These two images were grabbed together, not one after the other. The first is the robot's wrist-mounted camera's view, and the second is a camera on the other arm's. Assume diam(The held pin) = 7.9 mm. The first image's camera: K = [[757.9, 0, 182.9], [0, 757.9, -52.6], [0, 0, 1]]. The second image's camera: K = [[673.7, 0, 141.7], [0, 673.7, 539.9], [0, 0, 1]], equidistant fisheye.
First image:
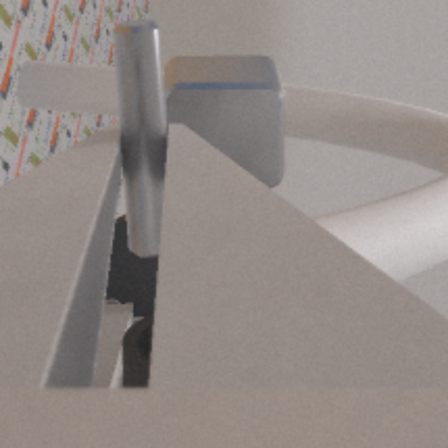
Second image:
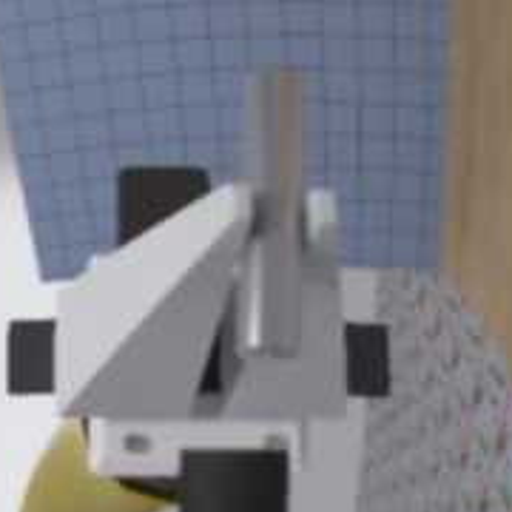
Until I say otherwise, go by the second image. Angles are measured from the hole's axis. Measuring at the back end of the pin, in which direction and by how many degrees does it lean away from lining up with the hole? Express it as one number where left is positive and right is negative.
-3°

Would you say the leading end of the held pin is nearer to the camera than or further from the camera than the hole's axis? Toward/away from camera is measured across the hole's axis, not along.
nearer

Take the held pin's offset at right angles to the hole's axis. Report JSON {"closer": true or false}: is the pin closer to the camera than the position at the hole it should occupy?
{"closer": true}

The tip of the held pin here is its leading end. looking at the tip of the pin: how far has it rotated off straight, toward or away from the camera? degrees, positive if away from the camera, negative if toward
+2°

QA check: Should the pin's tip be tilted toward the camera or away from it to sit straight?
The tip should be tilted 2° toward the camera.
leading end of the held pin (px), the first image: (152, 249)
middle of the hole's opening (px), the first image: (167, 341)
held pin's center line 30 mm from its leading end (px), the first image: (139, 76)
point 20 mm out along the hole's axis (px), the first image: (164, 224)
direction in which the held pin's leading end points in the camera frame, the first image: [0.07, 0.99, 0.09]
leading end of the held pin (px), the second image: (267, 359)
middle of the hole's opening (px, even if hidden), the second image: (234, 450)
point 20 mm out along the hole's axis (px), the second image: (234, 302)
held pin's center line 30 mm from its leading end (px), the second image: (274, 134)
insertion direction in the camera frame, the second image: [-0.01, 1.00, 0.09]
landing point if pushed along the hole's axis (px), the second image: (267, 447)
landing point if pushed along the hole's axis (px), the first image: (153, 307)

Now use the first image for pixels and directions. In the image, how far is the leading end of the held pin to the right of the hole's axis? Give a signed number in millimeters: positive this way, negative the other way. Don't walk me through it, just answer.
-2.2

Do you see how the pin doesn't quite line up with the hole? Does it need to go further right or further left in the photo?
It needs to go further right.
